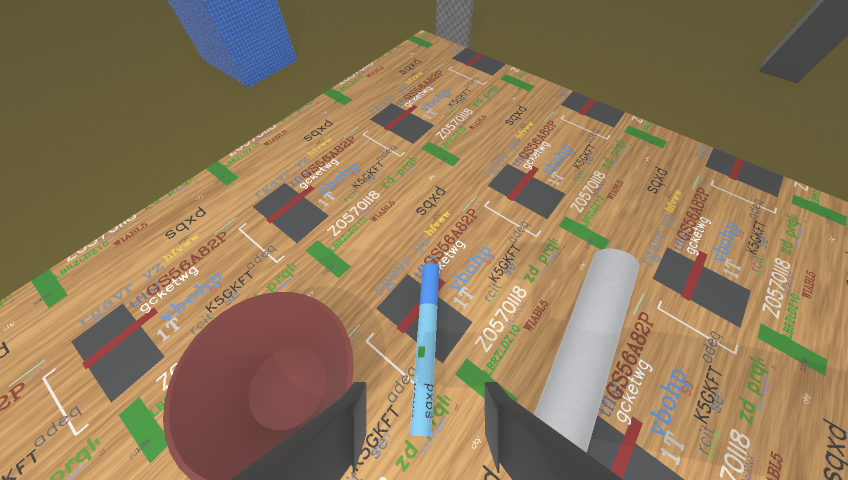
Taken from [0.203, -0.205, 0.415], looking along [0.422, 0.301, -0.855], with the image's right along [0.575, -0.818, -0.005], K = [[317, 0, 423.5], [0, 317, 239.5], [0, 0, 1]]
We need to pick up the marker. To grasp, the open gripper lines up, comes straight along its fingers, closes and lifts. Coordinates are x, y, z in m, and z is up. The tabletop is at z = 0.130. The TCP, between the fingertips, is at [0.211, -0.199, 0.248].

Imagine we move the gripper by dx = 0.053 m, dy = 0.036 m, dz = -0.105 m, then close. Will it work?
Yes

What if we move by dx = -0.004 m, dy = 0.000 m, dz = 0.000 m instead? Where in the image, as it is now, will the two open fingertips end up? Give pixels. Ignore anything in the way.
[360, 416] and [479, 416]

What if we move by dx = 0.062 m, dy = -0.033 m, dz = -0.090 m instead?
[472, 368] and [544, 368]

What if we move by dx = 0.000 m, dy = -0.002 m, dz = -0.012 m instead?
[374, 412] and [484, 412]

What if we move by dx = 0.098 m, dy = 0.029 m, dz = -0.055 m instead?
[431, 271] and [503, 271]

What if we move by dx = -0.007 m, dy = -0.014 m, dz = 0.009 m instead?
[378, 443] and [509, 442]

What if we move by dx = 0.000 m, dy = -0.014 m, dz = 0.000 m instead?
[390, 428] and [512, 428]

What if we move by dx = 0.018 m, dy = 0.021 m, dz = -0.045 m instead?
[371, 365] and [458, 365]
